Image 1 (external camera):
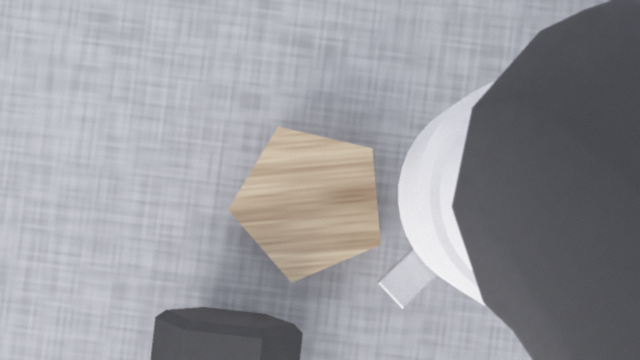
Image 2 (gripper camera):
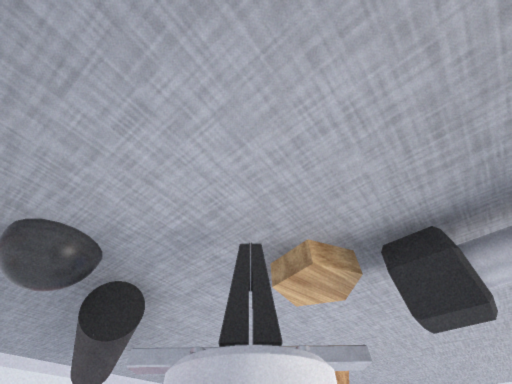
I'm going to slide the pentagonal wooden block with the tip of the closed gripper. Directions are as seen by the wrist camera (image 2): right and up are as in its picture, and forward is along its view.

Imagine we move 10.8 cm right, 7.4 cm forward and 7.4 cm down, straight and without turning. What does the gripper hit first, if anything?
The pentagonal wooden block

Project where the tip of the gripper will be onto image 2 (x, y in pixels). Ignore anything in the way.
(377, 313)

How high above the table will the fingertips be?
0.8 cm
